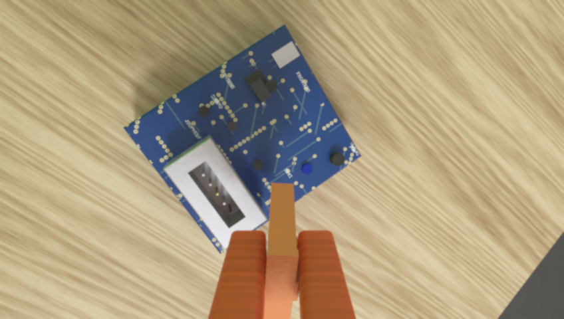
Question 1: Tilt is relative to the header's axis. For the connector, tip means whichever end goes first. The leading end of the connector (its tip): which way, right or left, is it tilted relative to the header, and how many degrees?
Right, 18°

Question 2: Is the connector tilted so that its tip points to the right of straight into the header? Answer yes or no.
yes

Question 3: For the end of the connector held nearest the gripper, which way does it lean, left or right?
left

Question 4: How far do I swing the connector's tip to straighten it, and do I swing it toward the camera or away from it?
18°, away from the camera

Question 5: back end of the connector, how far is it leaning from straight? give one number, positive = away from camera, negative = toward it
+18°

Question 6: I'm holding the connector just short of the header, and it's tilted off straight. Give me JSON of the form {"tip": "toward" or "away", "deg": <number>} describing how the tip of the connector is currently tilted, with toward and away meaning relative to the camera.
{"tip": "toward", "deg": 18}

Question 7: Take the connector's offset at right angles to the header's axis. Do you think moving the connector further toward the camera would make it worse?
No

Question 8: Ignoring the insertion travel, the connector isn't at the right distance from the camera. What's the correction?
Bring it closer to the camera.

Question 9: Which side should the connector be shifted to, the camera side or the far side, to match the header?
The camera side, 10 mm.

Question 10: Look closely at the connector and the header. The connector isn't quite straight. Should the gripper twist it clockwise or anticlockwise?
anticlockwise

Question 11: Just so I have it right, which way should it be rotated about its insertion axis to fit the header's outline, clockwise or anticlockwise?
Anticlockwise

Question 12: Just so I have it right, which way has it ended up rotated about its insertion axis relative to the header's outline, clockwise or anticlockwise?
Clockwise

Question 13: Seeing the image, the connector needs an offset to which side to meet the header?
The left

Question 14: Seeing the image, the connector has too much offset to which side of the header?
The right

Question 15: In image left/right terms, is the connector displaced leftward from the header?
No

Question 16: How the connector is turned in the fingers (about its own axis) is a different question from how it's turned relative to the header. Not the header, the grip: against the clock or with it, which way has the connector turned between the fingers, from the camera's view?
with

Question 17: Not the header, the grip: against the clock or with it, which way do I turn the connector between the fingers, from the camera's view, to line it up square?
against
